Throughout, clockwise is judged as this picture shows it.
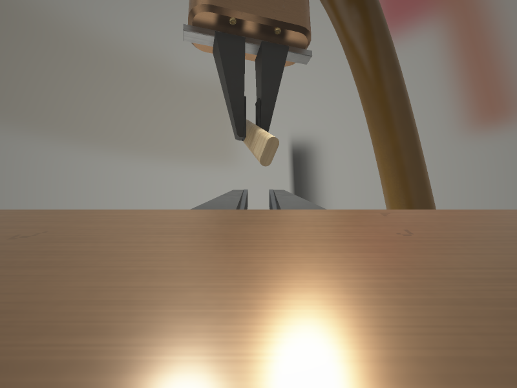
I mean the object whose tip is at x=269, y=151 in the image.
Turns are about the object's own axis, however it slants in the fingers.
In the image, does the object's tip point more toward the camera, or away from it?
toward

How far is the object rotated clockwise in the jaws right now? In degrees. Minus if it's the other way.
15
